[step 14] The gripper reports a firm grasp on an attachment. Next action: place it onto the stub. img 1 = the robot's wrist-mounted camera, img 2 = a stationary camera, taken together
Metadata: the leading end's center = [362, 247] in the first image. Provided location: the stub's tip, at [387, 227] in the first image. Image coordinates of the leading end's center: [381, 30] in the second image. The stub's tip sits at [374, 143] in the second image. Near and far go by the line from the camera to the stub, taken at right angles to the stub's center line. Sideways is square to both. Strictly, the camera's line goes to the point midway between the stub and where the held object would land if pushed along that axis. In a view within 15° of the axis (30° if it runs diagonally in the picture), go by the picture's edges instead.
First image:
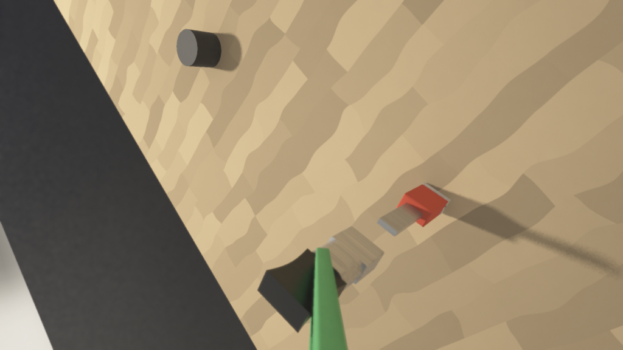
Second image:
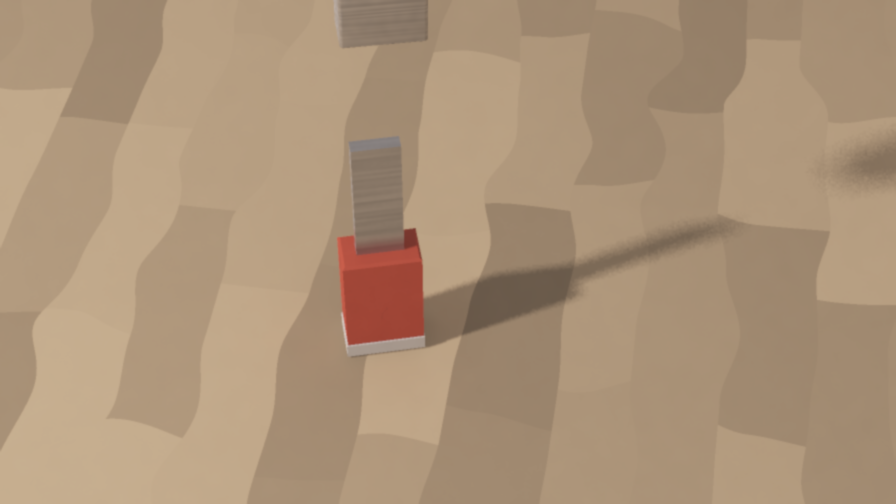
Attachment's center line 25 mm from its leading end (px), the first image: [328, 269]
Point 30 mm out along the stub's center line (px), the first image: [353, 248]
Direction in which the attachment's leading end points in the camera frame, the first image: [0.59, -0.16, 0.79]
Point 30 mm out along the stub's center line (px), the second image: [369, 32]
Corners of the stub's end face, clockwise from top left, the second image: [348, 141], [399, 135], [401, 146], [350, 152]
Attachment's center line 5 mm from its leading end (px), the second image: [380, 9]
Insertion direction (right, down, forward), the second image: [0.00, 0.68, 0.73]
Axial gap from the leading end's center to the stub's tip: 28.4 mm
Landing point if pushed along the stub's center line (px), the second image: [385, 135]
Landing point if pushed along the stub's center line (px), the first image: [393, 227]
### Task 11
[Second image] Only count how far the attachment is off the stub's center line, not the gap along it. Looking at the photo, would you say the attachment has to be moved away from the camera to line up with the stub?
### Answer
No
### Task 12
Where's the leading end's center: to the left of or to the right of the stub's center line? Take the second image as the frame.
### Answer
Right
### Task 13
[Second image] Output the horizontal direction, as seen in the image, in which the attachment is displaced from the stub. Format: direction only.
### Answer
right
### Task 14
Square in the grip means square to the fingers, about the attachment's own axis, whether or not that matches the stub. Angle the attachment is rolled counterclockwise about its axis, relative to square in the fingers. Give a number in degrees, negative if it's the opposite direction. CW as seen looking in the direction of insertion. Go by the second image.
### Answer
-22
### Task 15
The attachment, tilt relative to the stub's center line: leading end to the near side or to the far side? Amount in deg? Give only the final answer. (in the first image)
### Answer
Far side, 2°
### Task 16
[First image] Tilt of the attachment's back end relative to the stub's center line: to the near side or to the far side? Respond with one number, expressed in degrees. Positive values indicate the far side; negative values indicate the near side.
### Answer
-2
